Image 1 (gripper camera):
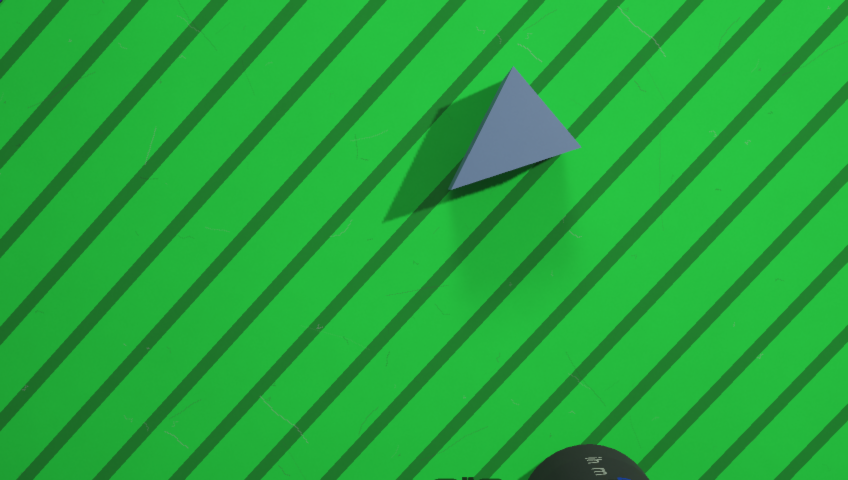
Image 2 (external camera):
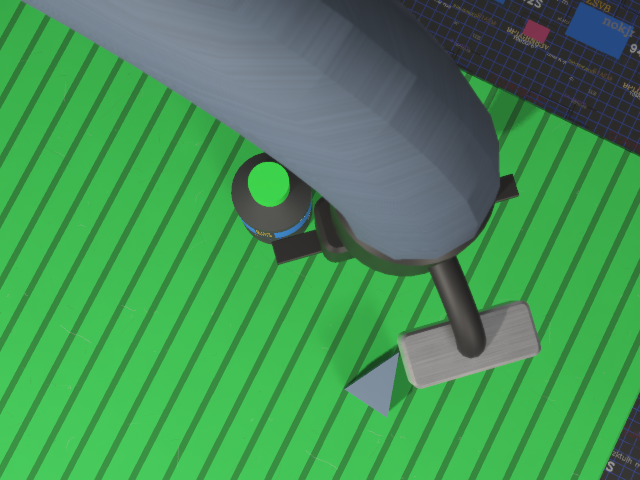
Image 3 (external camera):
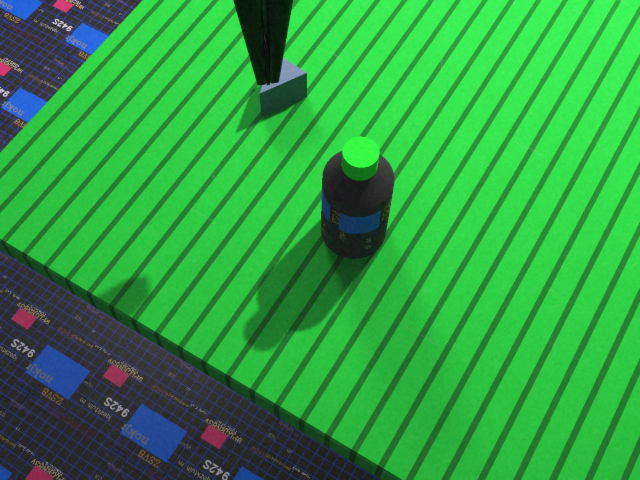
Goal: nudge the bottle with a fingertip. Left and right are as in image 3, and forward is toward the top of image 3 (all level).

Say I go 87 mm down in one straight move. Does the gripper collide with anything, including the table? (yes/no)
no
